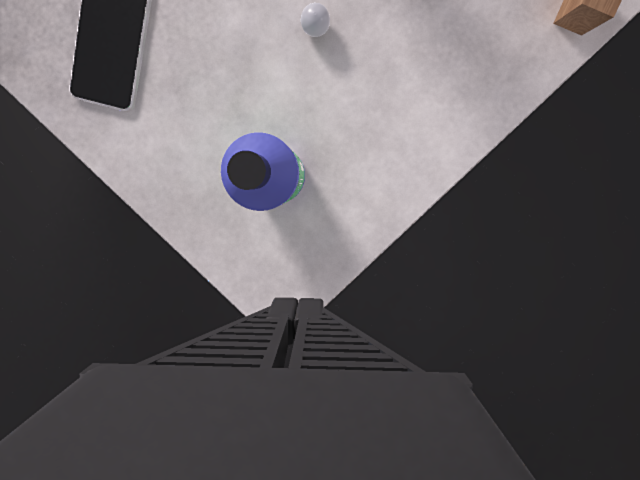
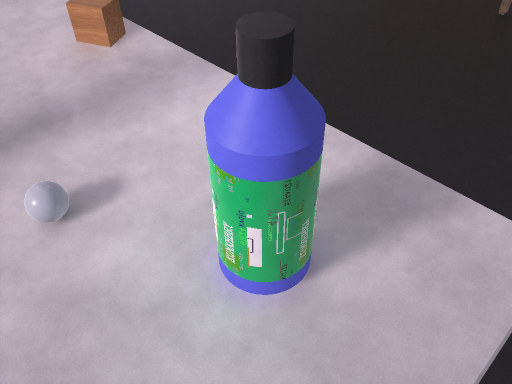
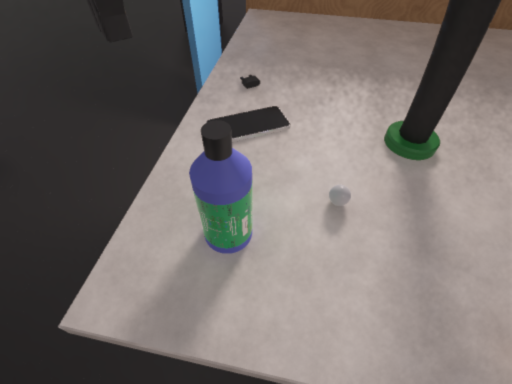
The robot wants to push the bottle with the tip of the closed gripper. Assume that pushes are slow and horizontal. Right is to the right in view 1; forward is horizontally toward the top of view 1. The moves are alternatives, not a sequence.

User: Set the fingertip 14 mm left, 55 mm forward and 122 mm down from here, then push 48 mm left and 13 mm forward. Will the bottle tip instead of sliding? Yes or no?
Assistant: Yes

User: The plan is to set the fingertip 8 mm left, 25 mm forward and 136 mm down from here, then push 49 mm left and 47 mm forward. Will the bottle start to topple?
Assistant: Yes

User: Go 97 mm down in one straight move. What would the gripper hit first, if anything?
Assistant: Nothing
